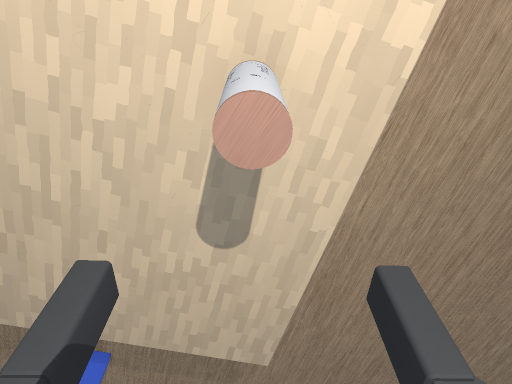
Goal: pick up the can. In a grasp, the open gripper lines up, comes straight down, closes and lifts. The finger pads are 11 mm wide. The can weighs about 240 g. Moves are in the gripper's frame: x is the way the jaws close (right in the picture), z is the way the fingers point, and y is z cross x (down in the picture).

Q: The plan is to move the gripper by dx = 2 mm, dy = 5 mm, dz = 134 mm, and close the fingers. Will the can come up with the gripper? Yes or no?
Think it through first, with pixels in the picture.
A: Open fingertips: [194, 134] and [306, 137]
Their height above the table: 137 mm
Way in: clear.
Between the pads: nothing. They close 3 mm short of it.
Answer: No
